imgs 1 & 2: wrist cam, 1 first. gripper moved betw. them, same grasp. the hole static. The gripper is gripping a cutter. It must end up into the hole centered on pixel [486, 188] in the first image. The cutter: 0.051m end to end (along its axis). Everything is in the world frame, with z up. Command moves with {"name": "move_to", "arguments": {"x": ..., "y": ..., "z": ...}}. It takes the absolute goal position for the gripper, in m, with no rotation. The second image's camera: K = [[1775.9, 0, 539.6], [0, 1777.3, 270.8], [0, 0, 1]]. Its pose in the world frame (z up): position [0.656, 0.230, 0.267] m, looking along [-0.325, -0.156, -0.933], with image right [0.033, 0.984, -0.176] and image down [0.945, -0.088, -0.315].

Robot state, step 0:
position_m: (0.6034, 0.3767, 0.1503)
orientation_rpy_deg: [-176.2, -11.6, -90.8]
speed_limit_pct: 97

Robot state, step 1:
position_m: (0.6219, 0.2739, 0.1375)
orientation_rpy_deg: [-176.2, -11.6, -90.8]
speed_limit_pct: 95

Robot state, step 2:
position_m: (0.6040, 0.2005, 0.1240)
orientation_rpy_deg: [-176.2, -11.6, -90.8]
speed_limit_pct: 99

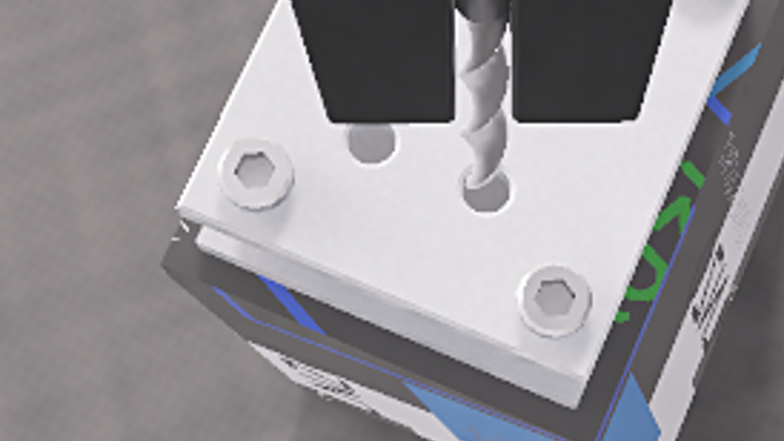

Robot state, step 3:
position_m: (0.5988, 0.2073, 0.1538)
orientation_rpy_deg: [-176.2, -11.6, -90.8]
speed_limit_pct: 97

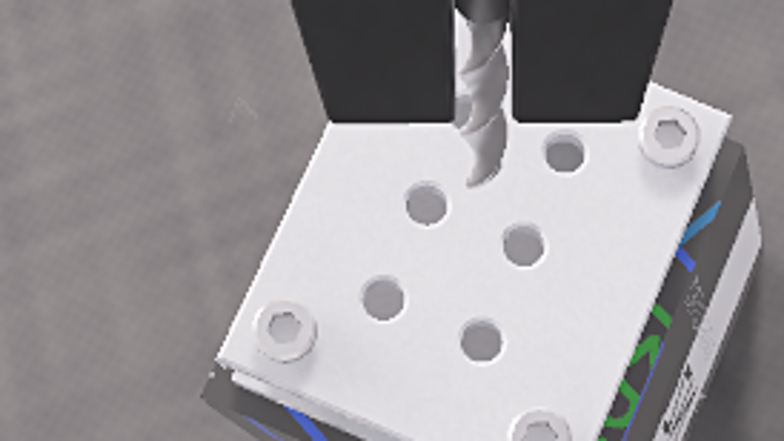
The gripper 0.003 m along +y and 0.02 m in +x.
{"name": "move_to", "arguments": {"x": 0.6188, "y": 0.2103, "z": 0.1538}}
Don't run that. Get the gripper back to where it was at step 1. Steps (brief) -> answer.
Now at (0.5988, 0.2073, 0.1538)
Move by (0.0231, 0.0666, -0.0163)
x: 0.5988 + 0.0231 = 0.6219
y: 0.2073 + 0.0666 = 0.2739
z: 0.1538 - 0.0163 = 0.1375
Answer: {"name": "move_to", "arguments": {"x": 0.6219, "y": 0.2739, "z": 0.1375}}
